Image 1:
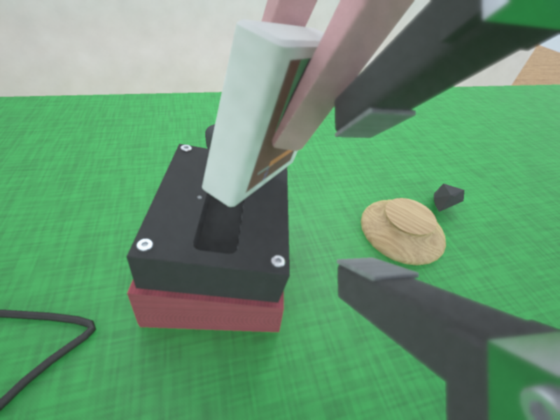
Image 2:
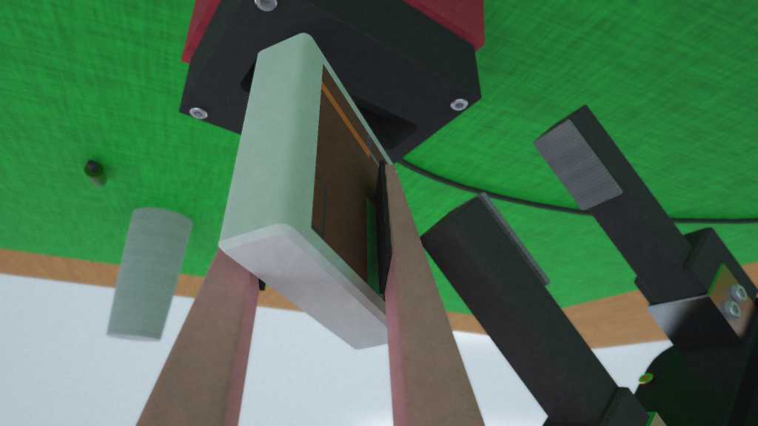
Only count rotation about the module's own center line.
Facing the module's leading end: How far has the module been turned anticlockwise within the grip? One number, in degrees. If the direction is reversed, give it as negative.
-31
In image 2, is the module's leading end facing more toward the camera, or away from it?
Away
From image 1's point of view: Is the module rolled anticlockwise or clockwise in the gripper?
Anticlockwise
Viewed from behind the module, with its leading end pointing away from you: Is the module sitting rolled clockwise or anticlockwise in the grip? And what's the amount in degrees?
Anticlockwise, 31°
